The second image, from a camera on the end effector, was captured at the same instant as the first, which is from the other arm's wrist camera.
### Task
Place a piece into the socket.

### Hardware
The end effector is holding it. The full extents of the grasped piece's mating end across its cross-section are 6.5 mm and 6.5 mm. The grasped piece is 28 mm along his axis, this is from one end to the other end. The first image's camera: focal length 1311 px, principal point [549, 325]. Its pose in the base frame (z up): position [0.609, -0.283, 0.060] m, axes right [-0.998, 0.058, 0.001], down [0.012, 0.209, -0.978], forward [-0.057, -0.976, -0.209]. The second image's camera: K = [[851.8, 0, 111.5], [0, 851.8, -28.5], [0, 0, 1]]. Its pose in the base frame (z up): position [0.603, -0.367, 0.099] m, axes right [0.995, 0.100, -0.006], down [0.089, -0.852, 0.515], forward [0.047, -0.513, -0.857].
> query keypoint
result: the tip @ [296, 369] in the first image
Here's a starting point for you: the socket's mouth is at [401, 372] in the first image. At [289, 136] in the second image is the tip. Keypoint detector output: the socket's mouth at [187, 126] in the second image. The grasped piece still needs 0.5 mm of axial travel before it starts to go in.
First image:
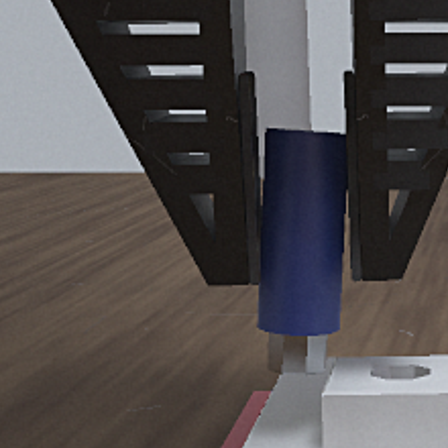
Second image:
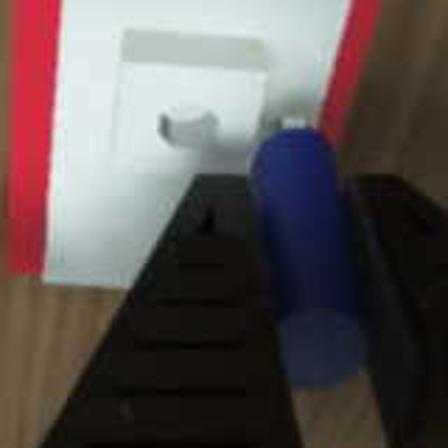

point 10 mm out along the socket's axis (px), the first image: [399, 288]
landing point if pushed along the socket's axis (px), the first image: [296, 373]
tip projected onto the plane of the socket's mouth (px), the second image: [288, 133]
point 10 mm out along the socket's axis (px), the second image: [194, 187]
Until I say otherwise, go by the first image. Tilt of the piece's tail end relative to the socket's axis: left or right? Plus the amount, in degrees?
right, 5 degrees
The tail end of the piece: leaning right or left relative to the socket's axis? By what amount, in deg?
right, 5 degrees
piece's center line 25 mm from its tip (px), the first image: [306, 154]
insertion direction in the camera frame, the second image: [0.01, -0.52, 0.86]
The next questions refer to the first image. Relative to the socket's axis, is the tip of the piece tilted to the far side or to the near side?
near side
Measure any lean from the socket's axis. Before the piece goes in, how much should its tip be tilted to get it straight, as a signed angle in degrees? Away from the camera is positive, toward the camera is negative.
+3°
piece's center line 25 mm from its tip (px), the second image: [310, 326]
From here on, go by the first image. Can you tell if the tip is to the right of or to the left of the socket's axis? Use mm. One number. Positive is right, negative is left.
-12.1
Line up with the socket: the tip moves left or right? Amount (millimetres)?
right, 12.1 mm
